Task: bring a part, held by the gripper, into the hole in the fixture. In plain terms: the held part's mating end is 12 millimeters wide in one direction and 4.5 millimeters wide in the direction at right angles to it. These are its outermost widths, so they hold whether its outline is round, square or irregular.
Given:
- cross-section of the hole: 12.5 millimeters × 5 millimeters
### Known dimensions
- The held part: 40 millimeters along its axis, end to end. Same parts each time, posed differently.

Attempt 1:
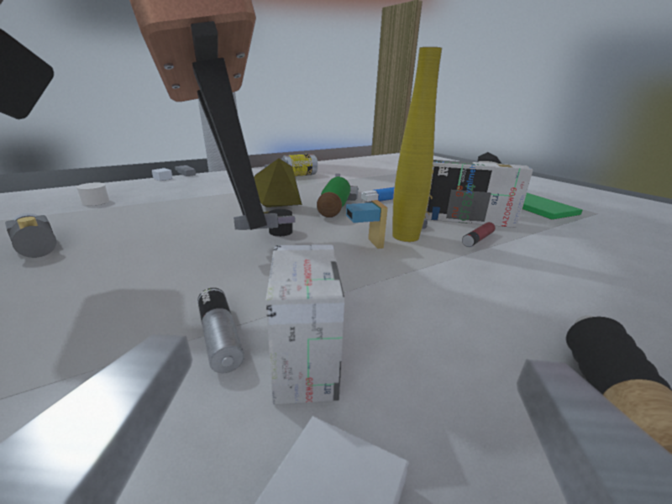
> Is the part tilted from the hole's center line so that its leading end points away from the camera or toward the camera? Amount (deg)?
0.0 degrees

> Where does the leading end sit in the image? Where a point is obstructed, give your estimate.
x=293, y=218

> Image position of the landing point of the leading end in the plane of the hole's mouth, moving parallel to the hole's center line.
x=351, y=214

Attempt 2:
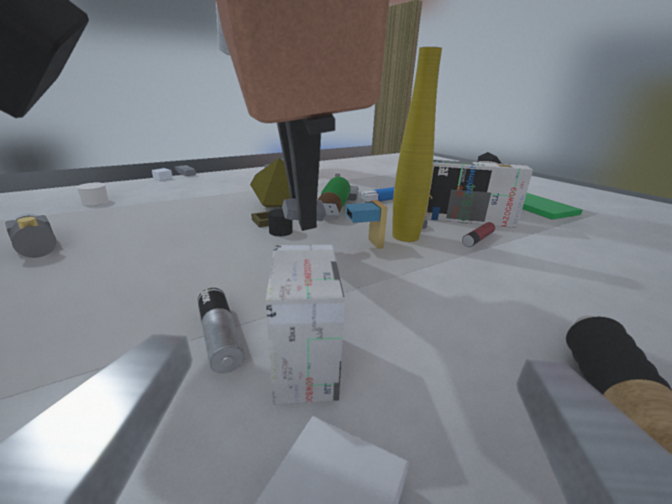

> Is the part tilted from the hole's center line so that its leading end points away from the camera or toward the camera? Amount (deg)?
Away, 8.9 degrees

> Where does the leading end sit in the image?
x=337, y=211

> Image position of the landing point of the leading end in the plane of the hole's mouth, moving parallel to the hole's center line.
x=348, y=210

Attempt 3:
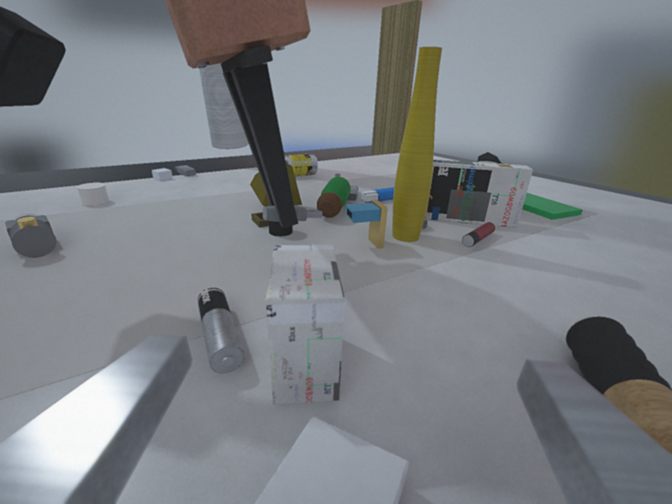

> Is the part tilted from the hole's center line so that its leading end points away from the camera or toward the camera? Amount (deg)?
Away, 6.0 degrees

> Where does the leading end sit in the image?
x=319, y=213

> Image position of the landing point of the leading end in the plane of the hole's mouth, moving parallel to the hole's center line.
x=349, y=211
